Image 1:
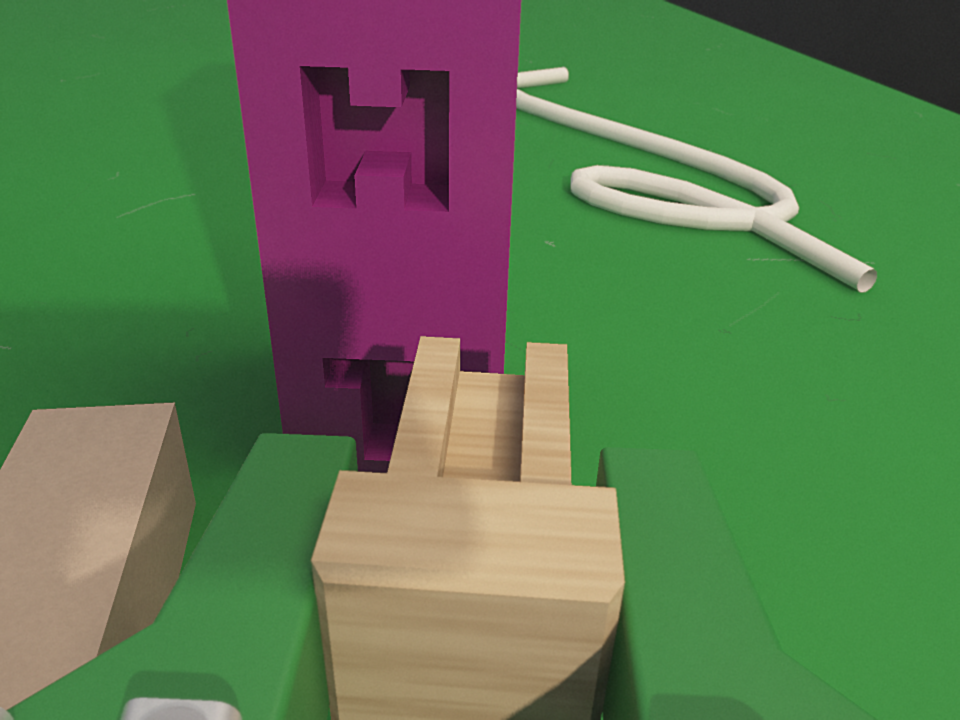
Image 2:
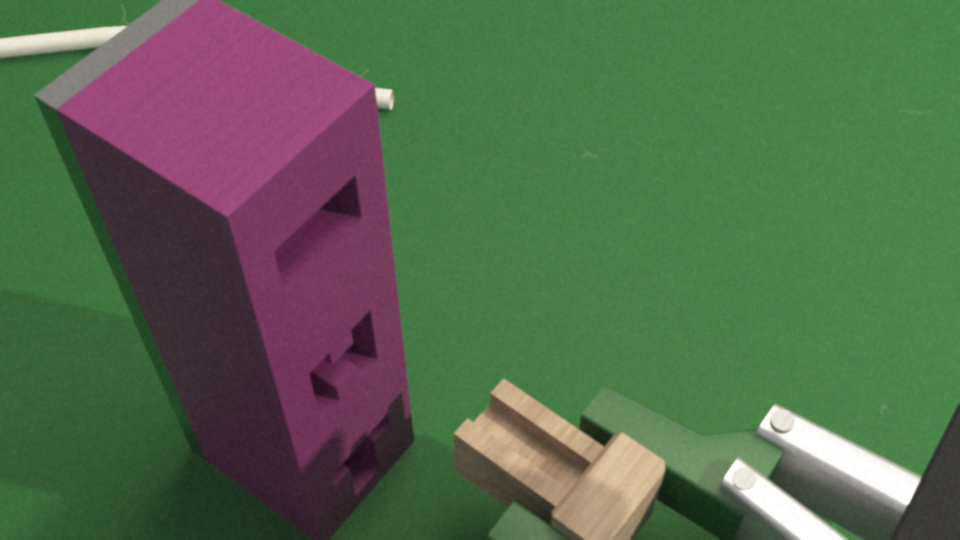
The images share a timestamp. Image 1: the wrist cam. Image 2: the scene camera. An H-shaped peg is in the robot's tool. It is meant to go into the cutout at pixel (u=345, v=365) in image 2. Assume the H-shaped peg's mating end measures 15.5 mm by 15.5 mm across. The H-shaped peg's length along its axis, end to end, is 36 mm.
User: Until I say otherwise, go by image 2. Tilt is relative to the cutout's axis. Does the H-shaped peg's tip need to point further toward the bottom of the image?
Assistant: Yes
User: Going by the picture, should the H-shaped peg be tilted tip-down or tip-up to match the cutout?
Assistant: tip-down
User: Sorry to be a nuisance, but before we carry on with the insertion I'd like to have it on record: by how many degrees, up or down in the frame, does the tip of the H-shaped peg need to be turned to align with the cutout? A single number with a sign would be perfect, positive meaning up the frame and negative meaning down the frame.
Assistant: -2°
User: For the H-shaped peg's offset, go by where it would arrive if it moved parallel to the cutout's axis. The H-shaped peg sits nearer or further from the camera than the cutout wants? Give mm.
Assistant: Further, 26.1 mm.
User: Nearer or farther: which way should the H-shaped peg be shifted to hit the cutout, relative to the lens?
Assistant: Nearer
